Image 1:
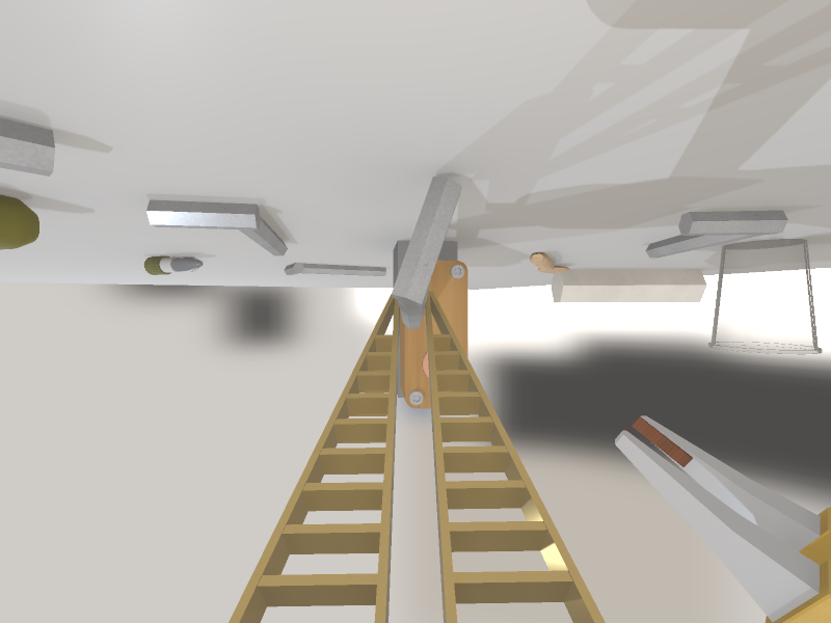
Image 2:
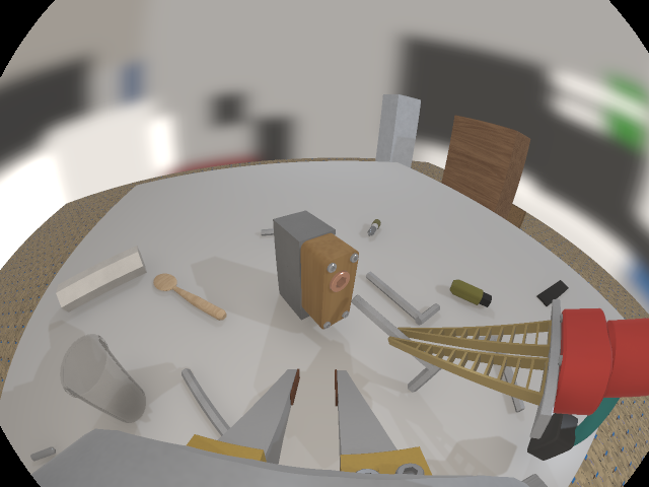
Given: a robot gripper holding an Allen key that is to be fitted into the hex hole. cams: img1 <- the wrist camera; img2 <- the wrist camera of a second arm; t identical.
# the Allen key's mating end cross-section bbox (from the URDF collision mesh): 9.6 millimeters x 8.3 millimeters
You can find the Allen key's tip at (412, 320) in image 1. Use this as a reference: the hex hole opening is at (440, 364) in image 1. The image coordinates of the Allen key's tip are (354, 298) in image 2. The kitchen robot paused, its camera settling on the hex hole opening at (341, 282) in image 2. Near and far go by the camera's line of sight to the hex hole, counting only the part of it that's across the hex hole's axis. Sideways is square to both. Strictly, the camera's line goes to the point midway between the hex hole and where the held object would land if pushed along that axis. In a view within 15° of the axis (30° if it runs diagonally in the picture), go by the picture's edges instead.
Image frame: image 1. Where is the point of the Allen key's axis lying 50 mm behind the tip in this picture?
(412, 303)
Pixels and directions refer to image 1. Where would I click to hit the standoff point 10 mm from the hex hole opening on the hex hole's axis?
(444, 367)
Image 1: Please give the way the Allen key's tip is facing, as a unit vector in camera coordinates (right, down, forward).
[-0.01, 0.14, 0.99]
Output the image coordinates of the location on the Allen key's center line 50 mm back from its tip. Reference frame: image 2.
(402, 339)
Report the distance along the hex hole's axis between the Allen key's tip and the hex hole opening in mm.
4 mm
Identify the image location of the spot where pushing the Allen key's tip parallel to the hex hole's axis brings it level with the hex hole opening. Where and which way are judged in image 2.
(351, 295)
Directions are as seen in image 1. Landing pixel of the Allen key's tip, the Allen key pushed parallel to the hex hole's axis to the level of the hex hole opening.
(411, 319)
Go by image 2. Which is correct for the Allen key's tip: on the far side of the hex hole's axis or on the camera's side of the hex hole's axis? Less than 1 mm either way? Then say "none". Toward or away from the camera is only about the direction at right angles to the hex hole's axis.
Far side
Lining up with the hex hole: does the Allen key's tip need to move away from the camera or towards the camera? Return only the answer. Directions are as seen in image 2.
Towards
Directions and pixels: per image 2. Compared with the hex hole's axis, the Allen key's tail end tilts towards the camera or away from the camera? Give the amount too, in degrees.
Away, 11°
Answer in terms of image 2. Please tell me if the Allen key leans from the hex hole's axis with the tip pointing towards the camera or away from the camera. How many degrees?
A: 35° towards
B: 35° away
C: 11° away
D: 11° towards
D
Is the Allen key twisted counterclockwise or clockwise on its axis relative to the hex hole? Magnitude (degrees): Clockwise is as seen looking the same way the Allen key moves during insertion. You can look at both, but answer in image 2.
Clockwise, 20°
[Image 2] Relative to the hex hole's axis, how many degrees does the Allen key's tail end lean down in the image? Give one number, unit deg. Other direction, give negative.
1
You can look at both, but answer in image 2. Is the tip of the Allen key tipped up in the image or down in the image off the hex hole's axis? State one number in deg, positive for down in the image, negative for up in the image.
-1
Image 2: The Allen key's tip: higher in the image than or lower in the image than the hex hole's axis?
Lower
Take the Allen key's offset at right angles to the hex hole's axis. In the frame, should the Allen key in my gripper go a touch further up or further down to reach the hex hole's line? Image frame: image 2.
up
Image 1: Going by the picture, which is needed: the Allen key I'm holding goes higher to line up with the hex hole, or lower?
lower
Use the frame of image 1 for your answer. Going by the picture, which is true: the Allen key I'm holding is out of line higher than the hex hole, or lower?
higher
